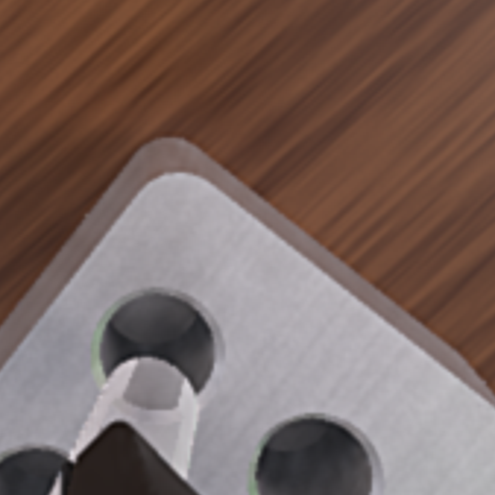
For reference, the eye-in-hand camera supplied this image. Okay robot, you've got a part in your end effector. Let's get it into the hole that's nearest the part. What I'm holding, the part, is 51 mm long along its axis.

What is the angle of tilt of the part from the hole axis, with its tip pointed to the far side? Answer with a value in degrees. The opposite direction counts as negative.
7
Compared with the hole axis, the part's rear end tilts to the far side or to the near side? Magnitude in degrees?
7° to the near side
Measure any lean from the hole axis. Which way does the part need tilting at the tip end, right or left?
Left
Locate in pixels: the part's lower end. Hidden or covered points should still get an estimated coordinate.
[149, 406]
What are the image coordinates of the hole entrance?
[157, 355]
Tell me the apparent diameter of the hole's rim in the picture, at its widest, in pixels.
119
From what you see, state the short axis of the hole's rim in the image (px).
116
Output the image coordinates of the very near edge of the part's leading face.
[146, 360]
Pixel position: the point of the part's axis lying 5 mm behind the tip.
[144, 421]
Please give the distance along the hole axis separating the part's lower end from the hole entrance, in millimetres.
12
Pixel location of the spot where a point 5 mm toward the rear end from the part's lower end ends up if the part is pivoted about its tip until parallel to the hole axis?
[150, 426]
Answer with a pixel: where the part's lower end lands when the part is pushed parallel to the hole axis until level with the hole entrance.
[146, 362]
